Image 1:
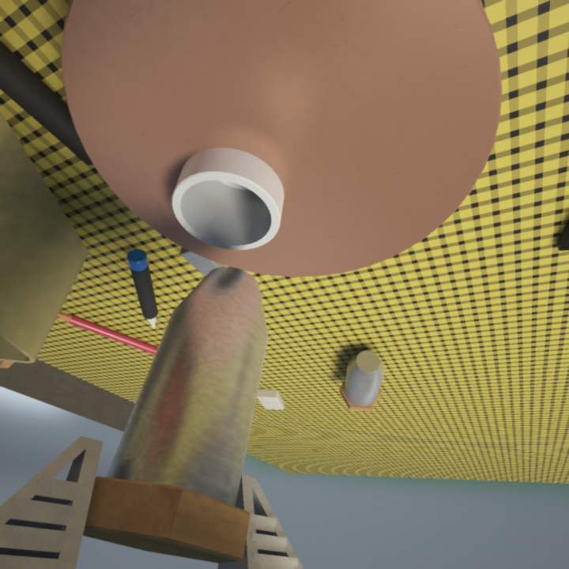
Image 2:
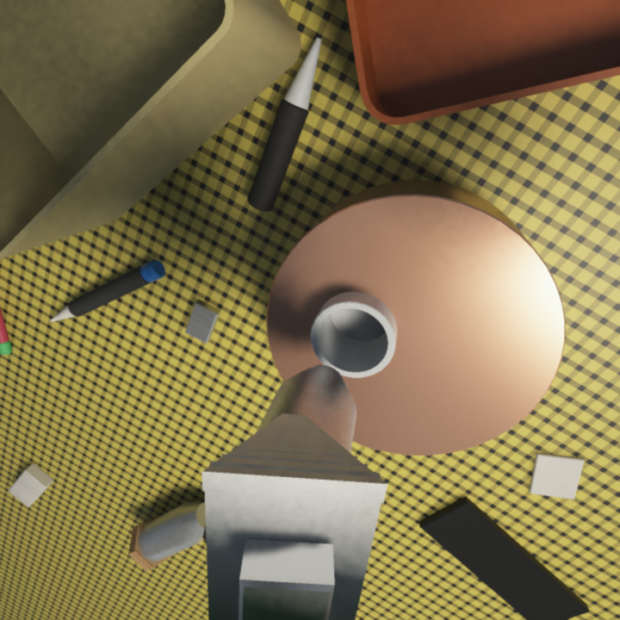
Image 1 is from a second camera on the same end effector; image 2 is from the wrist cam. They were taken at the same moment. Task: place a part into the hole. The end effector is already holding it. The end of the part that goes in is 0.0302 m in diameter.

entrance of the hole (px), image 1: [226, 215]
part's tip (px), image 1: [233, 285]
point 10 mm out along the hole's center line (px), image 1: [220, 238]
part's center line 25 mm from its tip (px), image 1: [213, 349]
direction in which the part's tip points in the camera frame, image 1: [0.14, -0.76, 0.63]
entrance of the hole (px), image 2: [351, 341]
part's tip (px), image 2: [322, 385]
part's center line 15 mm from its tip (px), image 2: [316, 405]
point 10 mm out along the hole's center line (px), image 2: [347, 353]
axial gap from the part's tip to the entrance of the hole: 18.3 mm
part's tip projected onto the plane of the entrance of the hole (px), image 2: [331, 362]
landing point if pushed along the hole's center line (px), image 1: [242, 243]

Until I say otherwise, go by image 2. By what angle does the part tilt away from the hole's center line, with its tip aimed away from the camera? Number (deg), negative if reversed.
+5.7

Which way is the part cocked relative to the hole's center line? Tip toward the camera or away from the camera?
away

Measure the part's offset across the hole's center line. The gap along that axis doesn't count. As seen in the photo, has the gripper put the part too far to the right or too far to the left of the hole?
It has put it too far to the left.

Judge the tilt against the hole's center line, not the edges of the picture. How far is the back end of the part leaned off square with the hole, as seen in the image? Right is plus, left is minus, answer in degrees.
1.9°

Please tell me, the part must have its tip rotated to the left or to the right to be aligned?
To the right.

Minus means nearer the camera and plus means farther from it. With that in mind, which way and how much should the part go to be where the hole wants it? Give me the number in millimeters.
-13.3 mm

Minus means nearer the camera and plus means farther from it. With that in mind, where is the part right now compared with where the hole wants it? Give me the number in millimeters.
+13.3 mm

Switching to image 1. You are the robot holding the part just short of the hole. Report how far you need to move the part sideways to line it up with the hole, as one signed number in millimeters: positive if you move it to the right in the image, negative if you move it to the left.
-7.5 mm

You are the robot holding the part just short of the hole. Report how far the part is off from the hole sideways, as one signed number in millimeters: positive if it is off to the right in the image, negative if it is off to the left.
+7.5 mm

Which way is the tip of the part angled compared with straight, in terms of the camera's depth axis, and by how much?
Away from the camera, 4.9°

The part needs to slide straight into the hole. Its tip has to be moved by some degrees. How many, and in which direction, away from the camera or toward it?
4.9 degrees, toward the camera.
